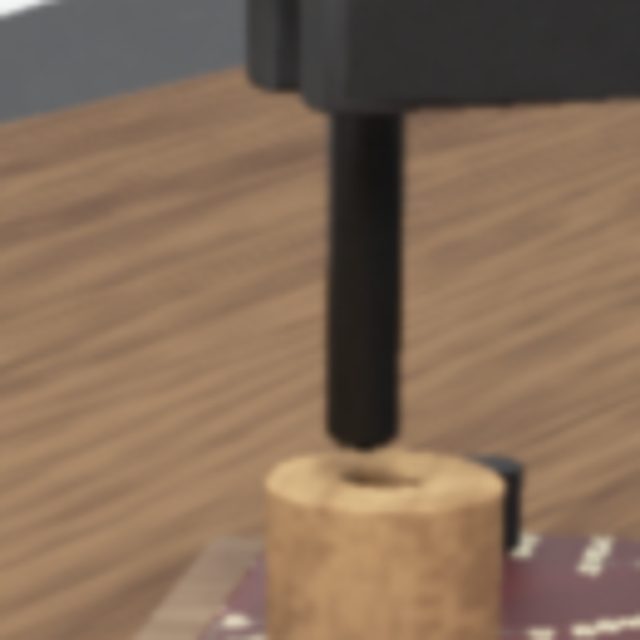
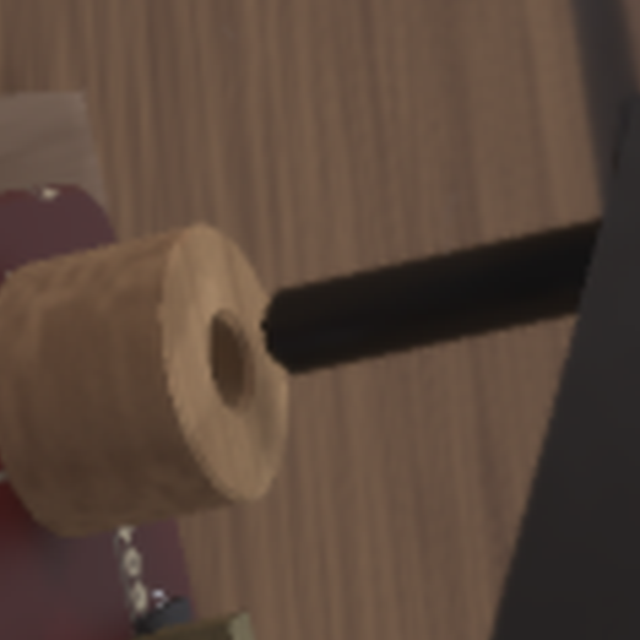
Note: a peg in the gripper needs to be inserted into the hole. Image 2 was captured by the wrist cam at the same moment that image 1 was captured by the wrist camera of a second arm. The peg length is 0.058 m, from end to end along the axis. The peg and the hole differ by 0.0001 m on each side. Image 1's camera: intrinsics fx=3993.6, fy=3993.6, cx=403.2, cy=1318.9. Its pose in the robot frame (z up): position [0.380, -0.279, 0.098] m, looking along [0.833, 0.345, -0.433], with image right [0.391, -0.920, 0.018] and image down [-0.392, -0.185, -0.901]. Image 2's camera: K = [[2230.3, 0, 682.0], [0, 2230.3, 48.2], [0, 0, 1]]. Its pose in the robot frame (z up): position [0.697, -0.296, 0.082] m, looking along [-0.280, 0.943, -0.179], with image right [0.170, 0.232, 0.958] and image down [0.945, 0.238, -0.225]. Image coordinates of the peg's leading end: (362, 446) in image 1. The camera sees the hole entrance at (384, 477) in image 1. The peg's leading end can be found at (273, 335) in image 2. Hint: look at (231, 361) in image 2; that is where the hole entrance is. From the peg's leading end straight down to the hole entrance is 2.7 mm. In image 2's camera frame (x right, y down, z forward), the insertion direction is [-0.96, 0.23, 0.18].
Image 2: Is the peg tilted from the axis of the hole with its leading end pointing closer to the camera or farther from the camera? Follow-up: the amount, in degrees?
0°
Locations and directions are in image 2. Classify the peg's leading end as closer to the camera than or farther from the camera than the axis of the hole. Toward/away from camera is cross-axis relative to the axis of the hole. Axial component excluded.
Farther
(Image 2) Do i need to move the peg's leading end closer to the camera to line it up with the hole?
Yes
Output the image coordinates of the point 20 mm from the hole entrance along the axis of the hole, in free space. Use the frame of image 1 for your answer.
(388, 220)
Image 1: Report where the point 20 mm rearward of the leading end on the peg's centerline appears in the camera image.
(366, 186)
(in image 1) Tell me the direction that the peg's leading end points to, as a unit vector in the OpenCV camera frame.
[-0.02, 0.90, 0.43]
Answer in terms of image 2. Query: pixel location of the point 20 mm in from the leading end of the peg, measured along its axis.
(552, 274)
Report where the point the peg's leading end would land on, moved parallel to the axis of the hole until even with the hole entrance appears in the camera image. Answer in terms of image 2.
(237, 343)
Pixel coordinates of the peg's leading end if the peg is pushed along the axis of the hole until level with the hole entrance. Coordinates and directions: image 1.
(362, 479)
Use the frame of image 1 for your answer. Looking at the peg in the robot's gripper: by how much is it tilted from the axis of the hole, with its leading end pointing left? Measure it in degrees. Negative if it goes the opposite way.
0
